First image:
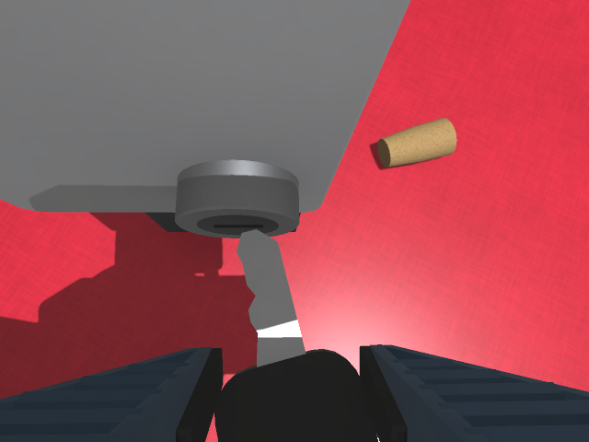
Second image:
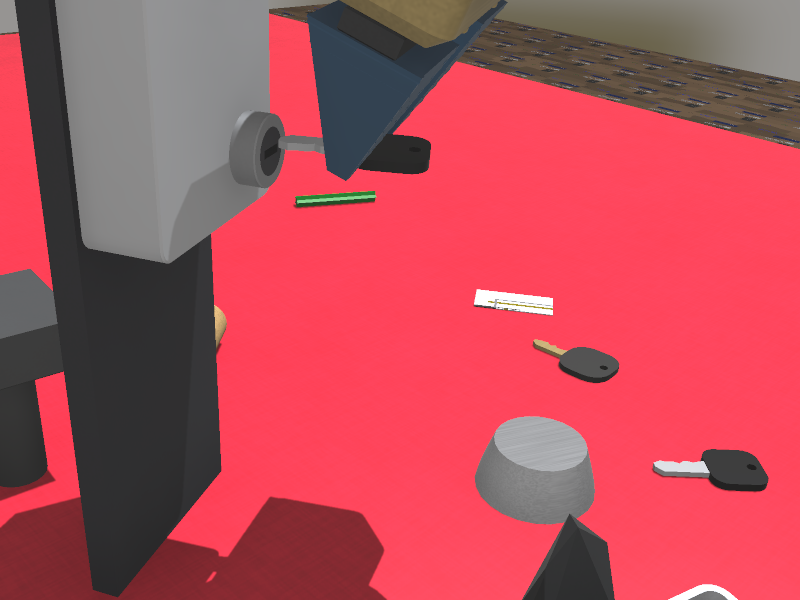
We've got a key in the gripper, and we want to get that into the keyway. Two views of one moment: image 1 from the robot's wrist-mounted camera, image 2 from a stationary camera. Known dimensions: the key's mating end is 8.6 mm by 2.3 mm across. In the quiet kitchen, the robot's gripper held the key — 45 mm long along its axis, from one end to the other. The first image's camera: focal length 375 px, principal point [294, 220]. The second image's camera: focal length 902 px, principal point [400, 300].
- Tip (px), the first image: [249, 232]
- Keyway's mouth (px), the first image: [238, 226]
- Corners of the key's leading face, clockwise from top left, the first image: [241, 232], [256, 229], [257, 231], [243, 235]
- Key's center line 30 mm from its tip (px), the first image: [293, 415]
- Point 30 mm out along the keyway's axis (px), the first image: [233, 408]
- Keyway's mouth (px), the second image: [270, 151]
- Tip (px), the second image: [279, 142]
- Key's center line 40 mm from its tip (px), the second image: [413, 154]
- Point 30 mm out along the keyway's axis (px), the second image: [366, 166]
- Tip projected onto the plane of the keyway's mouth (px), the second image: [273, 141]
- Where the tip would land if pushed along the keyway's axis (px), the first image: [249, 222]

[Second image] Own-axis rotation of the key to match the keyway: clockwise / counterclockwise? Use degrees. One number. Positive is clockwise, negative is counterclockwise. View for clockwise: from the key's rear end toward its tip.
2.9

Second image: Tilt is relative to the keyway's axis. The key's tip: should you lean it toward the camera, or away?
away

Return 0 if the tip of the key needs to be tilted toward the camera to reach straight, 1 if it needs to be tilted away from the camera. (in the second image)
1

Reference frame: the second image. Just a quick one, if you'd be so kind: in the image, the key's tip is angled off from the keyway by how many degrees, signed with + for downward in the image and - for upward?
+3.3°

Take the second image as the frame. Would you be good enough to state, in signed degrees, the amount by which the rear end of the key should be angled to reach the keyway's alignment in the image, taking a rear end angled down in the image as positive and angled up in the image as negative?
+3.3°

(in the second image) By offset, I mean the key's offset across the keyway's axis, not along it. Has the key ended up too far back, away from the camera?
Yes

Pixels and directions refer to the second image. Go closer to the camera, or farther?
Closer.

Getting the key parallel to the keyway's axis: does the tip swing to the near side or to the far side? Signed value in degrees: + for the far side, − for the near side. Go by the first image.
0.2
